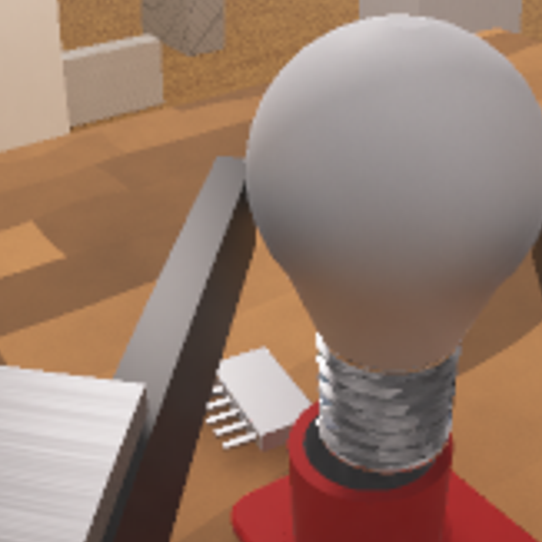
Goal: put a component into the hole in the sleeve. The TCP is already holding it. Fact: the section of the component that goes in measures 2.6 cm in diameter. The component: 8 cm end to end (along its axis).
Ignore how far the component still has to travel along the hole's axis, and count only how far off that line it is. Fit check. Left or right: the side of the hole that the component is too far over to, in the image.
Right
